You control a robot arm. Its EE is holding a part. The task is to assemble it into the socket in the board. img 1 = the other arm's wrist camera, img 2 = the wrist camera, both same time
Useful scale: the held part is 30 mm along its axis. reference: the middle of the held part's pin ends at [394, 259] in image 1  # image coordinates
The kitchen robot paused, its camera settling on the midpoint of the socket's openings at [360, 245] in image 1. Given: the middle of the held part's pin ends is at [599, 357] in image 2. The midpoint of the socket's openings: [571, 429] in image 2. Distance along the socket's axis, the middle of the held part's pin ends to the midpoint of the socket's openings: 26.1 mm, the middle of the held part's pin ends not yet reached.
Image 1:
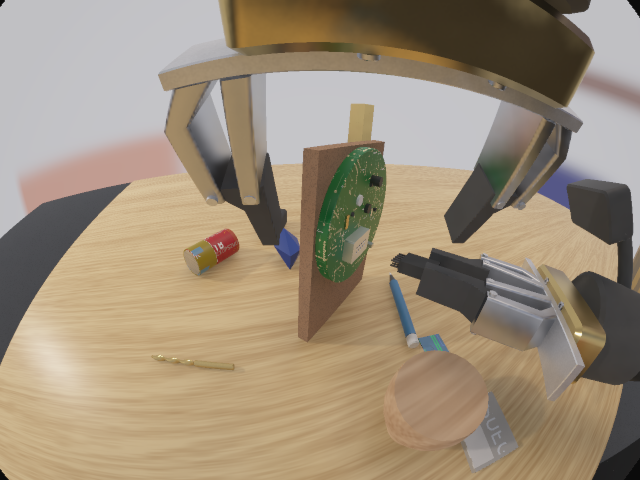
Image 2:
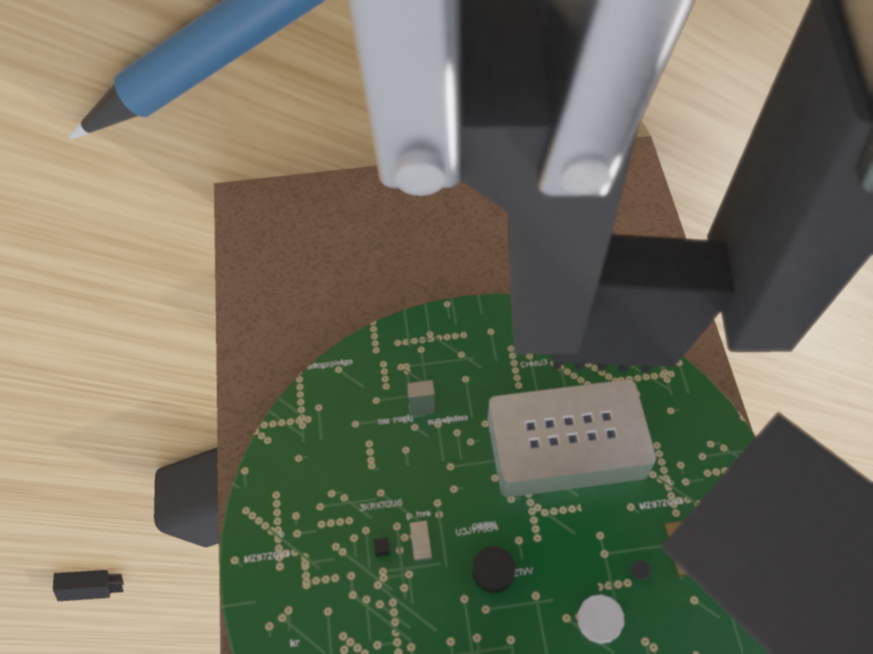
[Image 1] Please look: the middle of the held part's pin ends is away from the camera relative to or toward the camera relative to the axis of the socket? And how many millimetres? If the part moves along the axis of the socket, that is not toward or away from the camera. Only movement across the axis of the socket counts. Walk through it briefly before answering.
Image 1: tip at [394, 259], socket at [360, 245]
Image 2: tip at [599, 357], socket at [571, 429]
Let g be the gap along the axis, d the offset away from image 1's camera, and s the offset downward in image 1
s ≈ 0.6 mm
In image 1 it looks 24.6 mm out along the axis: 0.96 g + 0.29 d = 24.6
In image 2 it looks 1.3 mm across the axis (right is positive): -1.0 d + 0.09 s = 1.3
Solving: g = 26.0 mm, d = -1.2 mm
Answer: toward, 1.2 mm
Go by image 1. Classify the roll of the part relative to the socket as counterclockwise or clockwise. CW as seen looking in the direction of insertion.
clockwise
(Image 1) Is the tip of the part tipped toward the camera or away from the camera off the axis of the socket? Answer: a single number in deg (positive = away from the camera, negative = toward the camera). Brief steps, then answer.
If it were straight, the part would be seen about 82° from end-on
It's seen about 73° from end-on
Its rear end leans 82 - 73 = 9° toward the camera, so its tip points away from the camera
Answer: +9
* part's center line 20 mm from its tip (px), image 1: [422, 268]
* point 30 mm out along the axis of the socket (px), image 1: [400, 260]
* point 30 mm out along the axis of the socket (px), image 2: [594, 345]
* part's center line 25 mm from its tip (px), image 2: [650, 280]
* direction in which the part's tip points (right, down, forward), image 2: [-0.11, 0.44, 0.89]
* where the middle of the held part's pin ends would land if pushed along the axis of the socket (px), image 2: [578, 428]
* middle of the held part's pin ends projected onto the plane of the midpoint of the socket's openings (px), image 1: [360, 246]
